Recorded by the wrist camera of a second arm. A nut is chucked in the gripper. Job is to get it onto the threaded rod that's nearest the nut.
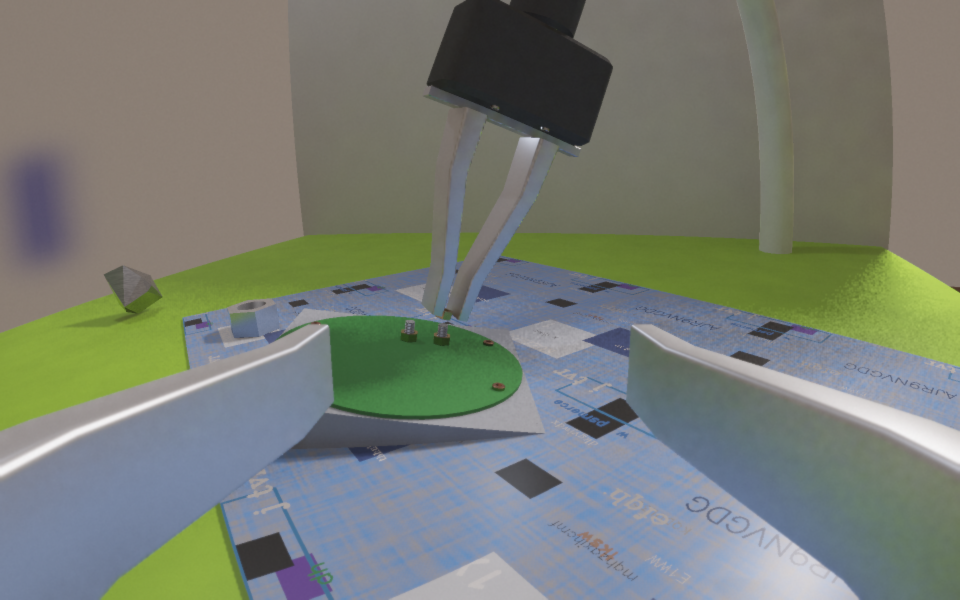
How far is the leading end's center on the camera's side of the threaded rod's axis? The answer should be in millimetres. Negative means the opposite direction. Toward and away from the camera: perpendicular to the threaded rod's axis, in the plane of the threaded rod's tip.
-4.0

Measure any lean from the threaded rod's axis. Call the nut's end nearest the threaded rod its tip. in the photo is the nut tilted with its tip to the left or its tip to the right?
left

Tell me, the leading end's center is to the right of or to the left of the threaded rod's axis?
Left

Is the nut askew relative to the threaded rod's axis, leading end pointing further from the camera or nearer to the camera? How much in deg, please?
Nearer, 4 degrees

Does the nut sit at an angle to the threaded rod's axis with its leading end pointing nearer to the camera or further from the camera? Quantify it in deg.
Nearer, 4 degrees

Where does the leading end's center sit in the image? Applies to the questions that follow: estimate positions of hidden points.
(442, 317)

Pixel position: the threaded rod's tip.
(443, 324)

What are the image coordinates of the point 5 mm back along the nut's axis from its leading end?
(444, 309)

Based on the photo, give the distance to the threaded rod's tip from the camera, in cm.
31.3 cm

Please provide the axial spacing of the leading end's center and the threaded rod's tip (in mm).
3.1 mm

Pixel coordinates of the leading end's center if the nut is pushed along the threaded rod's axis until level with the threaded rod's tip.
(441, 322)

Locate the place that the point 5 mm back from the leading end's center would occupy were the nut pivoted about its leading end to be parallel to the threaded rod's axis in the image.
(443, 309)
